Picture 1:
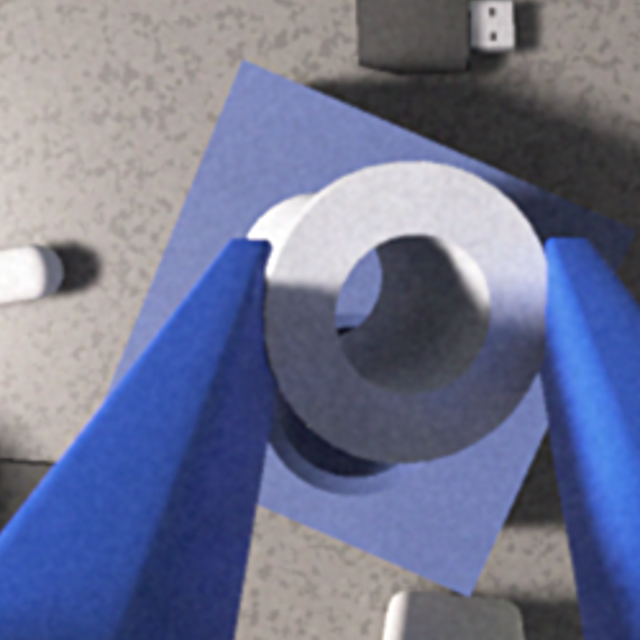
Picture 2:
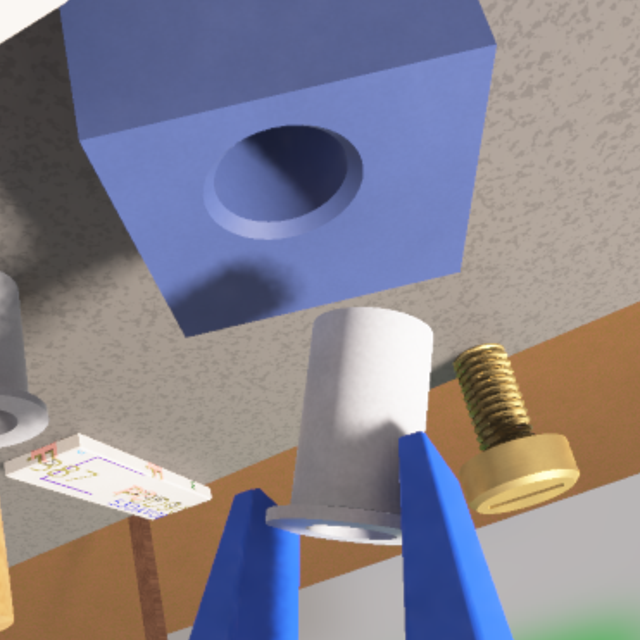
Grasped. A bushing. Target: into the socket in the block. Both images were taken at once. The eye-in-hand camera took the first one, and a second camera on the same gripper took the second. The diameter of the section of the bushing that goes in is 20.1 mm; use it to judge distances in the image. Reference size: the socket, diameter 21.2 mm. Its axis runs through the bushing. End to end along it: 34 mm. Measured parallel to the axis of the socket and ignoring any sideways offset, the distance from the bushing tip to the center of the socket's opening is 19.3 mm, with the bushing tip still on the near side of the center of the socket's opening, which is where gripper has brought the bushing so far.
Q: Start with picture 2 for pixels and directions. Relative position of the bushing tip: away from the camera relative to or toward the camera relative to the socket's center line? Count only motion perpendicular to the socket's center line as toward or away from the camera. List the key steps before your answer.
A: Leading end at [372, 331], socket at [284, 187]
Gap along the axis ≈ 19.3 mm
Pushed straight in, it lands at [345, 237]
Its miss has a component of 64.9 px away from the camera
Scale that way ≈ 3.81 px/mm
Offset = 64.9 / 3.81 = 17.0 mm
Answer: away
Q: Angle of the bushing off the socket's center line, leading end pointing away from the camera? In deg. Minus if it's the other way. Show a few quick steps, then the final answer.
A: If it were straight, the bushing would be seen about 62° from end-on
It's seen about 68° from end-on
Its tail end leans 68 - 62 = 6° away from the camera, so its leading end points toward the camera
Answer: -6
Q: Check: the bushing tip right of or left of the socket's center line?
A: right
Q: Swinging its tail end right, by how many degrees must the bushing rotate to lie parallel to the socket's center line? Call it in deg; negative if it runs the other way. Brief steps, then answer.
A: Leading end at [372, 331]
30 mm back along its center line: [353, 509]
If it were straight, that would be at [421, 499]
The difference has a component of 67.6 px left
At about 6.41 px/mm, that's 67.6 / 6.41 = 10.5 mm
Its tail end leans asin(10.5 / 30) = 20° that way, so its leading end points right
Answer: 20
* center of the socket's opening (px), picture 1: [352, 405]
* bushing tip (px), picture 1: [322, 278]
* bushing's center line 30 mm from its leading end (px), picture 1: [401, 309]
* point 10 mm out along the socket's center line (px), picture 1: [344, 419]
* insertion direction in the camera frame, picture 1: [0.04, -0.09, 0.99]
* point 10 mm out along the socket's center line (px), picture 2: [298, 240]
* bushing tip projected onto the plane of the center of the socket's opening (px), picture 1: [339, 268]
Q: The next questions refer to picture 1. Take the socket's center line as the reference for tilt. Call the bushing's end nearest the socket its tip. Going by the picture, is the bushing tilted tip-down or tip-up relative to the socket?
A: tip-up
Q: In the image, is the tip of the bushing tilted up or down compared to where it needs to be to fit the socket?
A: up
